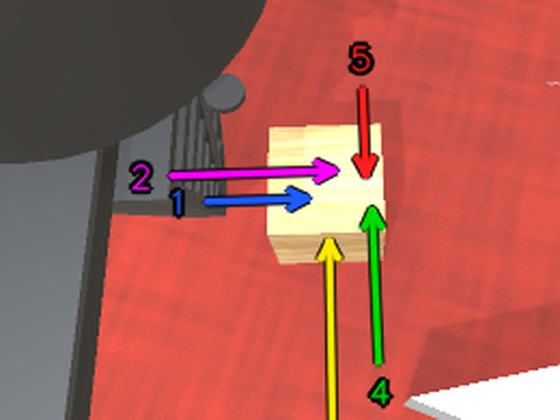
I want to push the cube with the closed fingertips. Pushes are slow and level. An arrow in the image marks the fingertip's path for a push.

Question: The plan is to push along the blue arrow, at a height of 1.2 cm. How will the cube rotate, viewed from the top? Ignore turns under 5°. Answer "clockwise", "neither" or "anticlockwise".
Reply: neither
